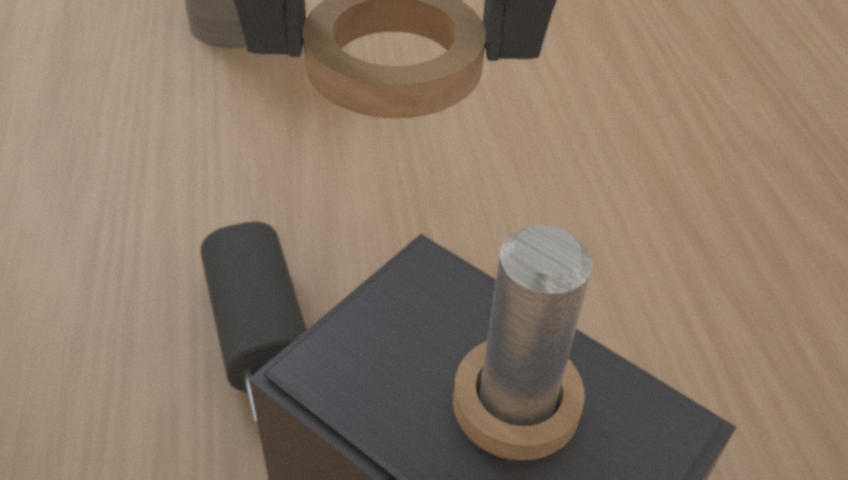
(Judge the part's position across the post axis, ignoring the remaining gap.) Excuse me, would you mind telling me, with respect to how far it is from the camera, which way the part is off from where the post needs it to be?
Too far from the camera

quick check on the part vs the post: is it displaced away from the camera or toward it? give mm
away from the camera, 5.2 mm

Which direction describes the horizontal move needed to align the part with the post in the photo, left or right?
Right

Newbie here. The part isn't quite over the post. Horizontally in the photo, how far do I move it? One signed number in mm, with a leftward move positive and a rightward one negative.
-24.5 mm

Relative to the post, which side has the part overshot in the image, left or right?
Left
